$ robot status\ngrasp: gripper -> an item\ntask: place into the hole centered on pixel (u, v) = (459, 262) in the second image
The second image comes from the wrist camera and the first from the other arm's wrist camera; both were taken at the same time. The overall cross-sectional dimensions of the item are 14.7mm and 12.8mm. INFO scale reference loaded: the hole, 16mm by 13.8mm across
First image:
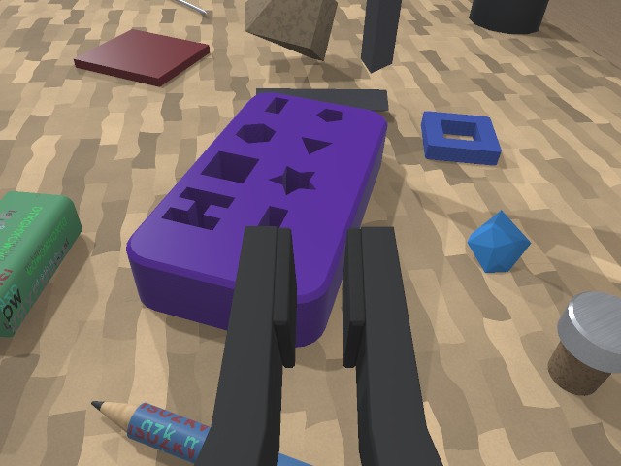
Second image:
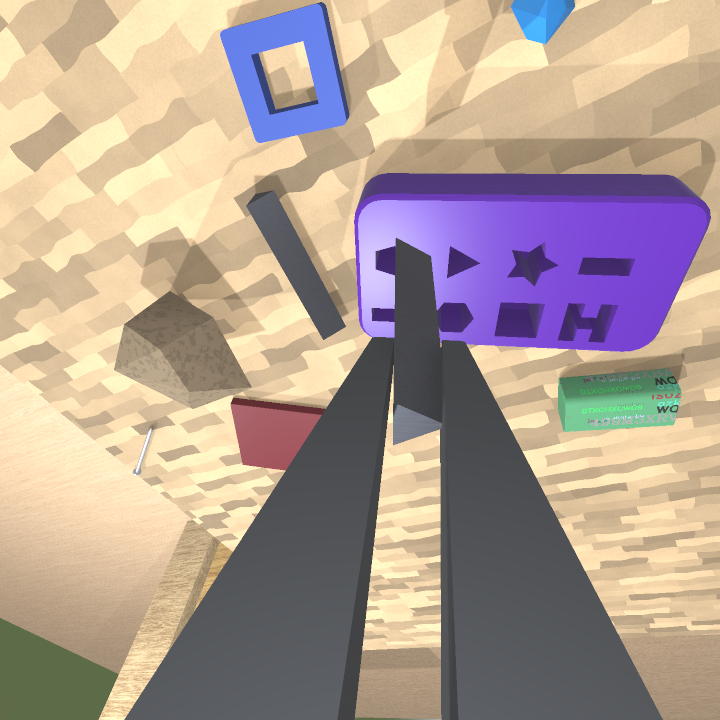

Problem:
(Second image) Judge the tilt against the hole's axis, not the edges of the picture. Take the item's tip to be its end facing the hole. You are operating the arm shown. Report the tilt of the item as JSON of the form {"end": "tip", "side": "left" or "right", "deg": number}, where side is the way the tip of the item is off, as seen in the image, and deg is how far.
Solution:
{"end": "tip", "side": "left", "deg": 4}
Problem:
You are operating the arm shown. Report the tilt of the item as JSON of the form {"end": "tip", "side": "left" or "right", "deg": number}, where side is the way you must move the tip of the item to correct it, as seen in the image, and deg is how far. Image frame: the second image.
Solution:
{"end": "tip", "side": "right", "deg": 4}
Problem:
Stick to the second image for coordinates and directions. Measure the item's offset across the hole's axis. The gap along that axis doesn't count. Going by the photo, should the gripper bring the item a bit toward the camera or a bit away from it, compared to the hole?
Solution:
A bit away from the camera, 21 mm.
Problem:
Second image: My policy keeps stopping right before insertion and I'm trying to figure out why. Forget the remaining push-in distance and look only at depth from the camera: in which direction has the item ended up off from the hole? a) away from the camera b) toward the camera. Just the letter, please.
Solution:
b
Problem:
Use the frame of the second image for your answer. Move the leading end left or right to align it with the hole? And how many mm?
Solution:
20 mm right
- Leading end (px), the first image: (374, 65)
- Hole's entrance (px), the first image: (314, 144)
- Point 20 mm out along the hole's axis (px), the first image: (316, 105)
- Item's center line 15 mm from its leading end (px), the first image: (378, 31)
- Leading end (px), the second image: (407, 256)
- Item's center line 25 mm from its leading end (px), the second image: (408, 293)
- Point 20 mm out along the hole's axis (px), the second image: (460, 286)
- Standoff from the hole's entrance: 33 mm
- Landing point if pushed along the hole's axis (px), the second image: (411, 217)
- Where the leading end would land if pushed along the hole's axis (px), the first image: (365, 131)
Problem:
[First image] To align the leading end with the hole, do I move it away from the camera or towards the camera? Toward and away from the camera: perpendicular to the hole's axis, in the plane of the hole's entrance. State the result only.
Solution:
Towards
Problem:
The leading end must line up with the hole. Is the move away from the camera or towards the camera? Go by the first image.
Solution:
Towards
